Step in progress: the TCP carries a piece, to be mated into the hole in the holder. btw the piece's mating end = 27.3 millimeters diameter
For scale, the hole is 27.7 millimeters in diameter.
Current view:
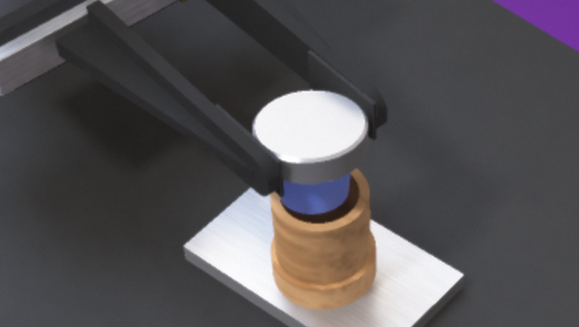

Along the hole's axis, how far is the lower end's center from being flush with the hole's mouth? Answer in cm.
0.2 cm

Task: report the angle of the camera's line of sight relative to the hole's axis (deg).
44

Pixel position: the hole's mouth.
(319, 193)

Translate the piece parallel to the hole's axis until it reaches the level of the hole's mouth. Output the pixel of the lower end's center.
(314, 194)

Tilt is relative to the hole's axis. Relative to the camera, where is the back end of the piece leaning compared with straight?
Away from the camera

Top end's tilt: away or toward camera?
away

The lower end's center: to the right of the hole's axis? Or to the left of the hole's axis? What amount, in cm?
0.2 cm left

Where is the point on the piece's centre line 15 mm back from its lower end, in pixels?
(311, 156)

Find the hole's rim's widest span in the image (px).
80

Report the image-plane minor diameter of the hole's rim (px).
58

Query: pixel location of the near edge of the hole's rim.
(321, 223)

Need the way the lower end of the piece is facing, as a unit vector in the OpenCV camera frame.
[0.06, 0.64, 0.76]

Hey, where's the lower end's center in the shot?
(313, 191)

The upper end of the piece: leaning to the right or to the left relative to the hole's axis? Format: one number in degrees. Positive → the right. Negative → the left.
0

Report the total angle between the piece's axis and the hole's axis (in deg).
7
